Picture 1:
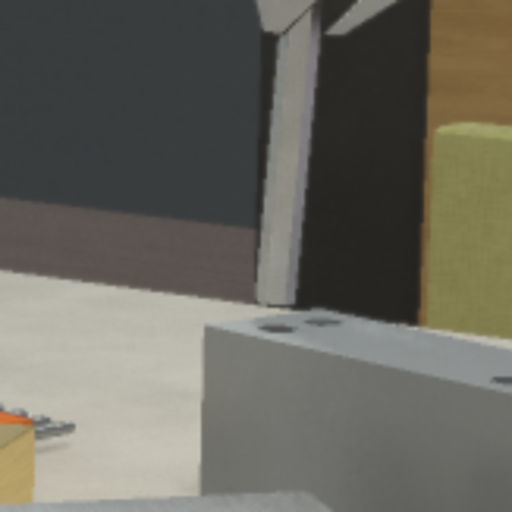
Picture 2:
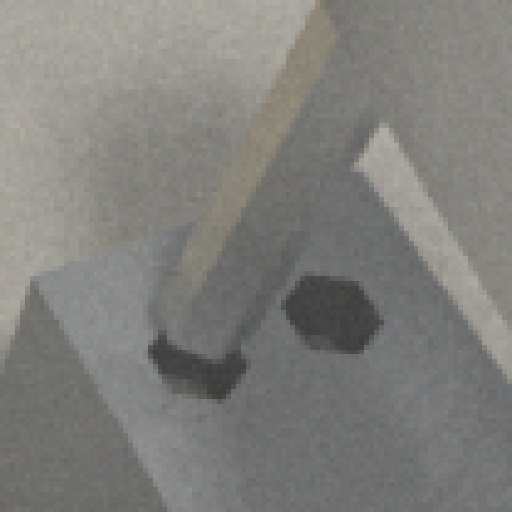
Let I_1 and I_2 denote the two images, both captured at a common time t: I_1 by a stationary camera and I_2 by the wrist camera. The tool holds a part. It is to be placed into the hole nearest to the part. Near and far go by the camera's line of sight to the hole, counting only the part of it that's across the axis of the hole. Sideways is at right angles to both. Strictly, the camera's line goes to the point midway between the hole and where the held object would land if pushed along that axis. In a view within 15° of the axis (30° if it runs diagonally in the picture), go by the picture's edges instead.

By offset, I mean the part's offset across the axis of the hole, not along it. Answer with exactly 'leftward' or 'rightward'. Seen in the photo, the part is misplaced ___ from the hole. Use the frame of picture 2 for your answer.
leftward
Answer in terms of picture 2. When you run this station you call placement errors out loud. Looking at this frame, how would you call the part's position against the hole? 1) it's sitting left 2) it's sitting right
1
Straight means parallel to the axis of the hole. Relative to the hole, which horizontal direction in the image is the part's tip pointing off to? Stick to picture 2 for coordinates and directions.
Left
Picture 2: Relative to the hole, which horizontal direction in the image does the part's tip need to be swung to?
Right
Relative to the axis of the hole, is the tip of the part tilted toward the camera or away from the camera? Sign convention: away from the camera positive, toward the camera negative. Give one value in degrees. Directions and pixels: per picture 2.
+1
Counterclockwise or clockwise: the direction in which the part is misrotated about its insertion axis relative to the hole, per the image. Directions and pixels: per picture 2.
clockwise
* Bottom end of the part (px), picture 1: (274, 303)
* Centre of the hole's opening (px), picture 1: (277, 329)
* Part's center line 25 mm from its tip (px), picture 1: (286, 177)
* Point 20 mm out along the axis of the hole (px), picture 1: (280, 228)
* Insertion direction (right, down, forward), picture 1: [-0.05, 0.99, 0.16]
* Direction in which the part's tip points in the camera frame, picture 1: [-0.11, 0.98, 0.18]
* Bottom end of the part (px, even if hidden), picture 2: (202, 322)
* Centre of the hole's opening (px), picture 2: (197, 358)
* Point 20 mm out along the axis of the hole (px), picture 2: (252, 226)
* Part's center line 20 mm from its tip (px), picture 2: (274, 195)
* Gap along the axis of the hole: 5 mm
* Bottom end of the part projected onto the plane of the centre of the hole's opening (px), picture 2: (189, 354)
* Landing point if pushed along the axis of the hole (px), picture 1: (274, 328)
